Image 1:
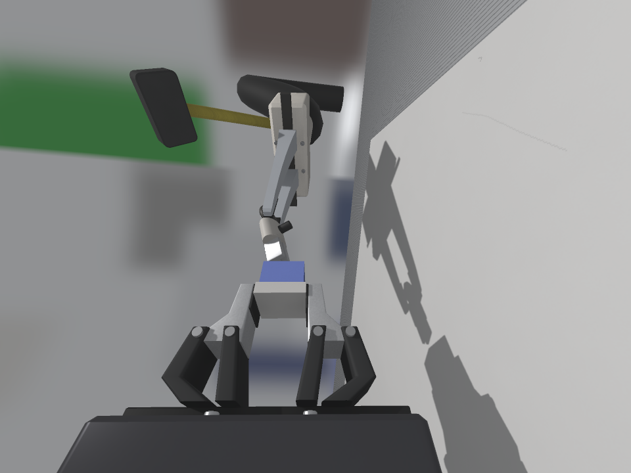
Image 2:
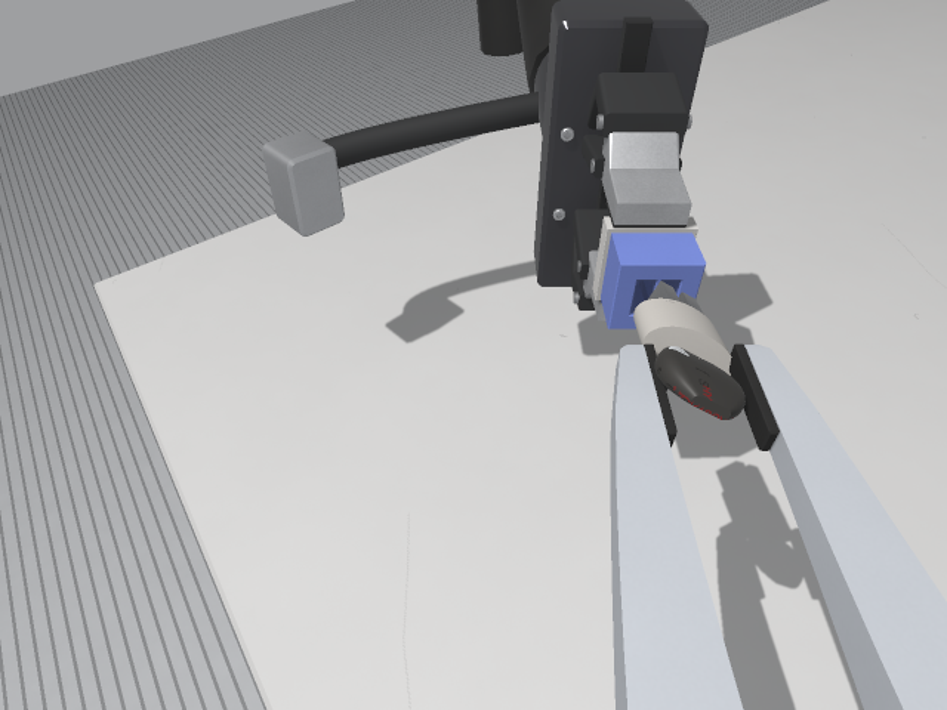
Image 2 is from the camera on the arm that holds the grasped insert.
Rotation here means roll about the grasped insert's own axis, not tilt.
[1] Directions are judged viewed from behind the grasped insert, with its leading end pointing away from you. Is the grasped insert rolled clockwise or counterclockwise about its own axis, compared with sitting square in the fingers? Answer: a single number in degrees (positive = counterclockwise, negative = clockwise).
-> -25.9

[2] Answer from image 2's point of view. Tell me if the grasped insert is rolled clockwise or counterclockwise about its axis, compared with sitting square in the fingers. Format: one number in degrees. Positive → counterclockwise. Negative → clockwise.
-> -25.9

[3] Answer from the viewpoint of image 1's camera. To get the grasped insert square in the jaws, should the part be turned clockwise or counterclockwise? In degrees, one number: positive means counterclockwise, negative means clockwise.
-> -25.9

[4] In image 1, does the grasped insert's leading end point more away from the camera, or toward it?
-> Toward
